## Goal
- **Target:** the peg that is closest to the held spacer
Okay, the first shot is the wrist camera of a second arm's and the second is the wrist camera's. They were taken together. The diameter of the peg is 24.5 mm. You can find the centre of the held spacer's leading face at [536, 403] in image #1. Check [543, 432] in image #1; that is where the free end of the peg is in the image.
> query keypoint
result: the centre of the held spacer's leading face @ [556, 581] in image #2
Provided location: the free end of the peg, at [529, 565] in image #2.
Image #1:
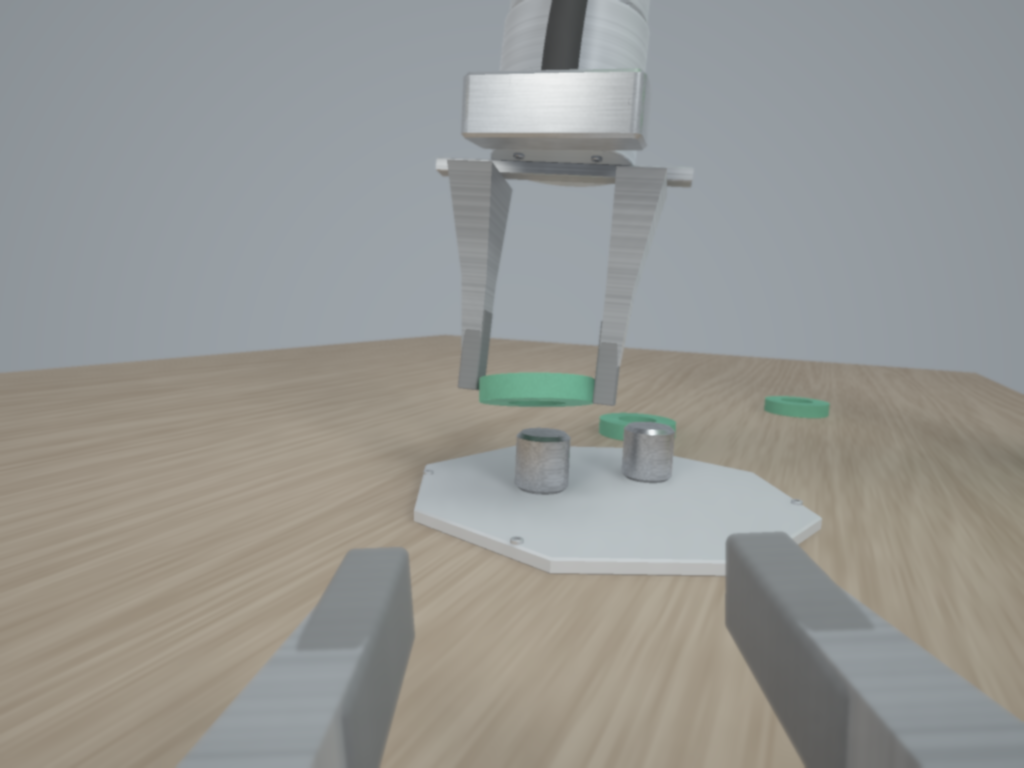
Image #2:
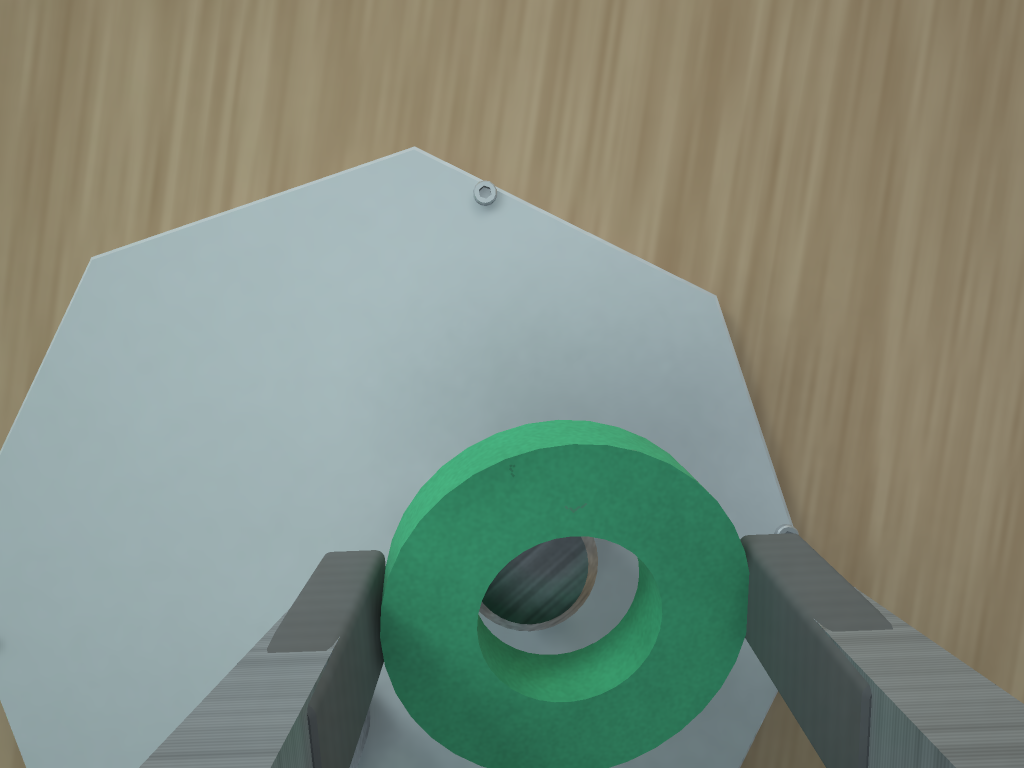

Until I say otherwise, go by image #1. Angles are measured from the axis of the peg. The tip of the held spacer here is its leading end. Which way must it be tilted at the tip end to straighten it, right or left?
left
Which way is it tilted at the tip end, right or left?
right
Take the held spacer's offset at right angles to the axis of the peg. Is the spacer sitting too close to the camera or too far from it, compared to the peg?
Too close
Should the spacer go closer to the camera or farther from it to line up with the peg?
Farther
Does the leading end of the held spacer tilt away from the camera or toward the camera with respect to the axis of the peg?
toward
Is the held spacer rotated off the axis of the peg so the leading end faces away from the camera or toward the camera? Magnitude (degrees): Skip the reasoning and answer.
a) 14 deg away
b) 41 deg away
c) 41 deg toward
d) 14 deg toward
d
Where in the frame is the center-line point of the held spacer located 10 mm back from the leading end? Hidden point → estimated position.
[537, 380]
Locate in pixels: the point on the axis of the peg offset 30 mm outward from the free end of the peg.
[546, 366]
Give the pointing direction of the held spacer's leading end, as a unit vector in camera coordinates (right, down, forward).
[-0.01, 0.99, -0.11]
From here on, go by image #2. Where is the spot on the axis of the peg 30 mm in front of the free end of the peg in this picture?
[542, 635]
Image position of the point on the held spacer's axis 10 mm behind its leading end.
[570, 619]
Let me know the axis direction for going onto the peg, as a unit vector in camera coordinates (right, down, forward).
[-0.02, -0.03, 1.00]
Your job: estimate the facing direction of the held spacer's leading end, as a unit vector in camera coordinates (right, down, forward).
[-0.12, -0.25, 0.96]
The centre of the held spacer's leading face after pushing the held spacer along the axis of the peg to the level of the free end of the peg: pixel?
[549, 556]
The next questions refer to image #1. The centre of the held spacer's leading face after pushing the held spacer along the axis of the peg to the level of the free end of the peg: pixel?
[535, 432]
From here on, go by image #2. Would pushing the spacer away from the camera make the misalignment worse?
No
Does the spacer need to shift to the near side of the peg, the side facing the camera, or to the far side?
far
